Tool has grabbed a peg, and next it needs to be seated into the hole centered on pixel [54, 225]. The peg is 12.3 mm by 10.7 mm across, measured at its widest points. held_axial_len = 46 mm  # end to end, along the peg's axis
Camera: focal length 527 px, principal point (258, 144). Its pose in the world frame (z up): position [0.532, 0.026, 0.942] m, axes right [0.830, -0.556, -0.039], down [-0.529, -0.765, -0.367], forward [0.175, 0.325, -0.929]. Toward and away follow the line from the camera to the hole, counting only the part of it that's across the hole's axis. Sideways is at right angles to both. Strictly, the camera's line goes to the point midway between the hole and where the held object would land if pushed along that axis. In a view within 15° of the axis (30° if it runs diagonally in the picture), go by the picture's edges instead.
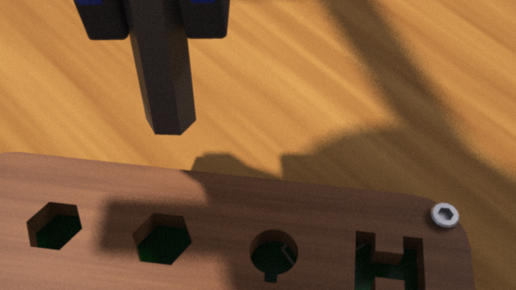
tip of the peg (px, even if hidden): (171, 120)
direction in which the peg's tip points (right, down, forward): [-0.01, 0.69, 0.72]

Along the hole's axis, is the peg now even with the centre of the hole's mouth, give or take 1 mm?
no
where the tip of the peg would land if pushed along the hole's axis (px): (175, 140)

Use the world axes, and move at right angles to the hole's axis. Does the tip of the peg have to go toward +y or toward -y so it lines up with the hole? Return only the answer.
-y

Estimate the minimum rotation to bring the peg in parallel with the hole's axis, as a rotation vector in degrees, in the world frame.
[6, -5, 0]

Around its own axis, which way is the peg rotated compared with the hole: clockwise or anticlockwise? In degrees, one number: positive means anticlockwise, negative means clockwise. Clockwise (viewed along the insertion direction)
+6

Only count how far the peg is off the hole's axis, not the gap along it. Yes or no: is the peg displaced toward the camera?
No

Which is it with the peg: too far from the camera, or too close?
Too far from the camera, 10 mm.

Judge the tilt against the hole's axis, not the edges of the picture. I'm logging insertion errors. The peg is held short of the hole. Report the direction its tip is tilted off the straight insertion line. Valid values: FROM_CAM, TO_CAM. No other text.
TO_CAM

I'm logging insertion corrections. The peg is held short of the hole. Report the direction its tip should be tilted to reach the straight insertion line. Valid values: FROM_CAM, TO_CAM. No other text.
FROM_CAM

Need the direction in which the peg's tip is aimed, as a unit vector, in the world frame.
[-0.24, -0.29, -0.93]

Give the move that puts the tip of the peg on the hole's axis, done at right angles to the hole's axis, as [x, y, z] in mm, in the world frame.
[-34.4, -5.1, 6.8]
